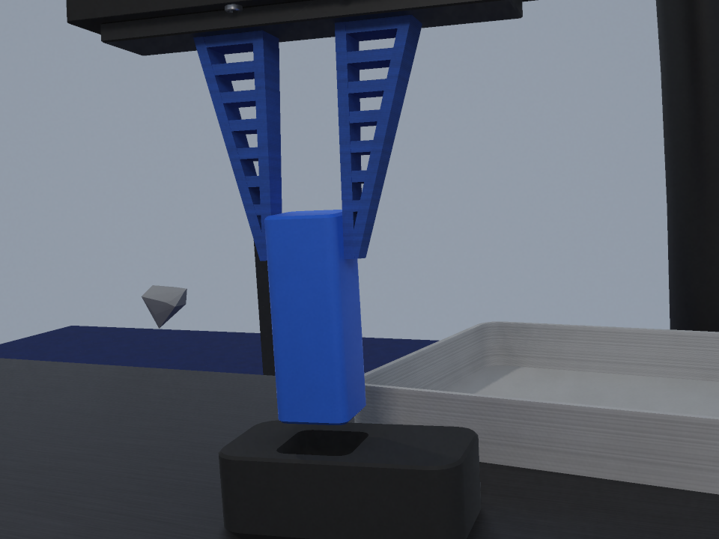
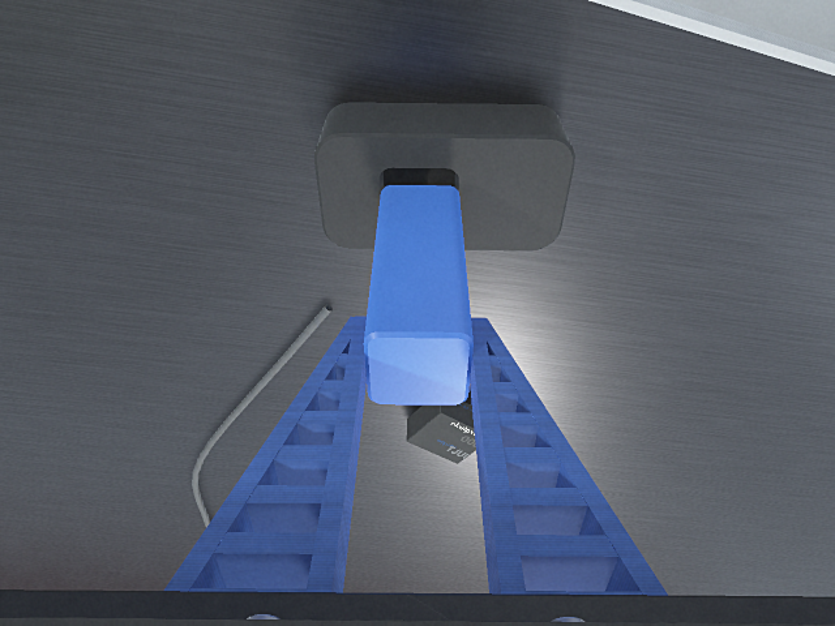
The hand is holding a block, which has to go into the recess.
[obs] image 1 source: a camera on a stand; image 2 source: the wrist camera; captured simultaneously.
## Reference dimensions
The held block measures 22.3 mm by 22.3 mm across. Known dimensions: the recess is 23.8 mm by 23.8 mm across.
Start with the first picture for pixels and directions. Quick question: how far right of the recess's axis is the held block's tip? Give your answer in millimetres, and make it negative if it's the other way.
0.5

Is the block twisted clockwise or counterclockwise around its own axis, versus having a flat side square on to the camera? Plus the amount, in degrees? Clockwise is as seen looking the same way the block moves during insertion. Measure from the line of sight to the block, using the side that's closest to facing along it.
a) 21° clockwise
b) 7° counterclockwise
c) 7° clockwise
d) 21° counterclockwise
a

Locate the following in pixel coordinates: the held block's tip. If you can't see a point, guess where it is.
(323, 414)

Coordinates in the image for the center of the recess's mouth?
(323, 442)

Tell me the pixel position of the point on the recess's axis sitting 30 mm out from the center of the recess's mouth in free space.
(317, 345)

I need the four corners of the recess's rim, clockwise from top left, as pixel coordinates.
(272, 453), (301, 429), (372, 432), (348, 456)

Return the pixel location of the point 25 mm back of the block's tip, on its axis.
(317, 333)

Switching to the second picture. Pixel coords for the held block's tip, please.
(419, 218)

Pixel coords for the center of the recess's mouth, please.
(418, 204)

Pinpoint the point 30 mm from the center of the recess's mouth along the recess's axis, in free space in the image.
(418, 262)

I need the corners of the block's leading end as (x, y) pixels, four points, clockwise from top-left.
(383, 186), (456, 187), (453, 248), (385, 247)

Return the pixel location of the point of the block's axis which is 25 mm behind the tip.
(419, 269)

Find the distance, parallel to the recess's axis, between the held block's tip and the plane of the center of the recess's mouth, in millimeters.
8.6 mm

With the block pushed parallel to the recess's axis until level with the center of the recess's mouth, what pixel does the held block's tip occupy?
(420, 203)

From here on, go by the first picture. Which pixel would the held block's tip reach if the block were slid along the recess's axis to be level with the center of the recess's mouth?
(324, 442)
